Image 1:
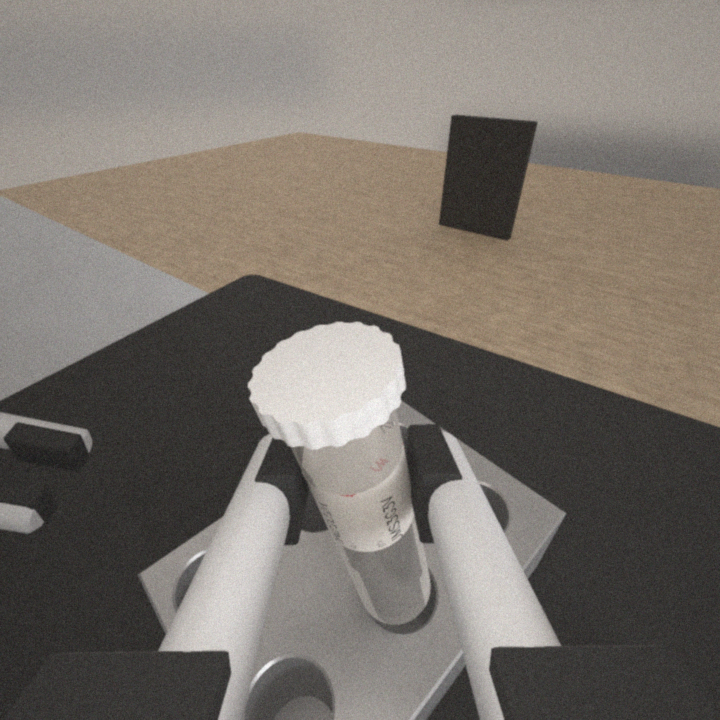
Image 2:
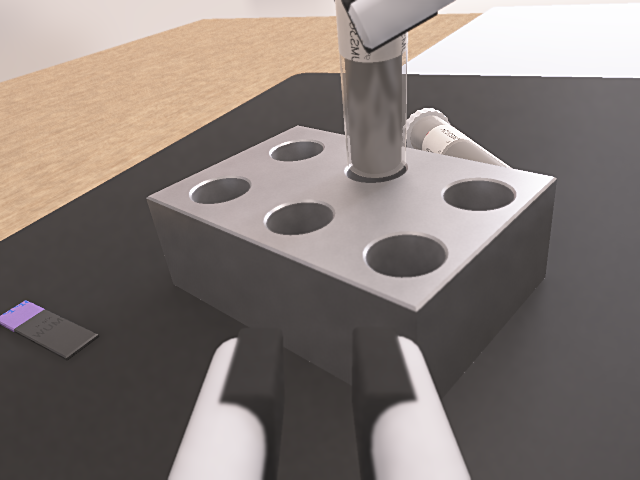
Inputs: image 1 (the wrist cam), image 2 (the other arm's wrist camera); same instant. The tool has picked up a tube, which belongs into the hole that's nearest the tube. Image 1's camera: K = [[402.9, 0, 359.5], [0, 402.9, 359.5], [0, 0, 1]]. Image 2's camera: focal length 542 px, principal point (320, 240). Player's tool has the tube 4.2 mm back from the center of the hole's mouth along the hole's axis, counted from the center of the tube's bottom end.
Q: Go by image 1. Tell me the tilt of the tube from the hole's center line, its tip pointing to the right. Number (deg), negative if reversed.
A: 11
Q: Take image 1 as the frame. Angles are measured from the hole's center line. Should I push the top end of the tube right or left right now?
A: Right
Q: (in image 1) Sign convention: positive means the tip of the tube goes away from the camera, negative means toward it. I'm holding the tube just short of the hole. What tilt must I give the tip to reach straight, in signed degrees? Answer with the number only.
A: -2
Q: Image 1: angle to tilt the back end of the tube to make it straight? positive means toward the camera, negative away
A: -2°
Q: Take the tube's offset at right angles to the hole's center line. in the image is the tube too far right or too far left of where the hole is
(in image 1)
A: too far left
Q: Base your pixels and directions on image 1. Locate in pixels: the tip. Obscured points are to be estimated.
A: (394, 585)
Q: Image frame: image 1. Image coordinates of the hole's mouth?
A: (399, 590)
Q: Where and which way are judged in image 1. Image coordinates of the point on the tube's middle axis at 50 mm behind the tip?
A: (371, 514)
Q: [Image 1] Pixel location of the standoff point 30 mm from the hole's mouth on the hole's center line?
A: (405, 551)
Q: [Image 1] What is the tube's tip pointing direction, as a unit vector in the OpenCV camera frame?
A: [0.19, 0.77, 0.61]
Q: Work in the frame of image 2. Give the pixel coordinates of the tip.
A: (376, 162)
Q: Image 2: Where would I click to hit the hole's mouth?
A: (376, 168)
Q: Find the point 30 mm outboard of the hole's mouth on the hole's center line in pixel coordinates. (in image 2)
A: (371, 106)
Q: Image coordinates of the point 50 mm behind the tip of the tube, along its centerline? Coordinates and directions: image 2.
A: (373, 57)
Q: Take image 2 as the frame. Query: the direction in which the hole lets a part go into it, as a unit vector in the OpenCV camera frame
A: [0.12, 0.85, 0.52]
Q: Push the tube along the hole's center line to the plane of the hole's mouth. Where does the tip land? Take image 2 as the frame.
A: (376, 170)
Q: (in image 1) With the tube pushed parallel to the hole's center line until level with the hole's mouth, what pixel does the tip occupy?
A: (394, 590)
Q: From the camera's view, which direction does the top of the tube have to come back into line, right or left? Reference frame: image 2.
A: Left
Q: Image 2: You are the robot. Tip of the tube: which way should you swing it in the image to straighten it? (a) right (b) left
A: a
